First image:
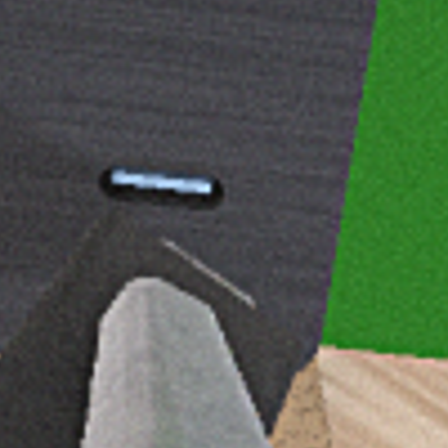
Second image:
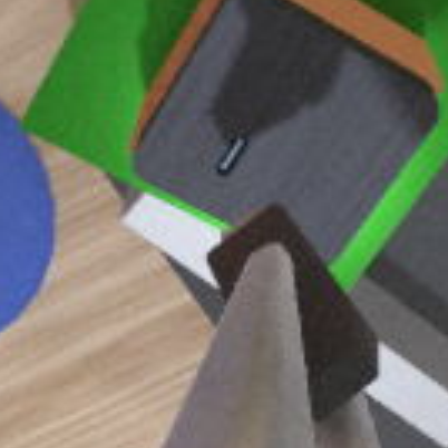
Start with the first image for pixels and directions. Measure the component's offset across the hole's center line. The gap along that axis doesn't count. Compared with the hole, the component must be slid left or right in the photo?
Left

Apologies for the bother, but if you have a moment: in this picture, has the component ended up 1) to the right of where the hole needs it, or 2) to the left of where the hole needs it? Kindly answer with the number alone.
1

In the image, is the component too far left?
No

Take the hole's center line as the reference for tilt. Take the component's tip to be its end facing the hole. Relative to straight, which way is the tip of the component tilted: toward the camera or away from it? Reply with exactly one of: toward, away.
away

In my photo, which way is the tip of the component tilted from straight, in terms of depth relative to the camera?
Away from the camera

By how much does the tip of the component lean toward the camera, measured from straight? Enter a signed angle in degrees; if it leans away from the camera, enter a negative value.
-12°

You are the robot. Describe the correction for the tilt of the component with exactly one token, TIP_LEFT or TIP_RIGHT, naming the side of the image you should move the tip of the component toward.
TIP_LEFT

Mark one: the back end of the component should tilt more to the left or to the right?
right

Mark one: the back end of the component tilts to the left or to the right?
left

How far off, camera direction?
4 mm too close to the camera.

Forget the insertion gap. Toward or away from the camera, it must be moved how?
Away from the camera

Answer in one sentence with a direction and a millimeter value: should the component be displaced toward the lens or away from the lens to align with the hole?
It should be displaced 4 mm away from the lens.

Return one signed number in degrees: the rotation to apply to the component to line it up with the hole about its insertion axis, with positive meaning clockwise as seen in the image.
-26
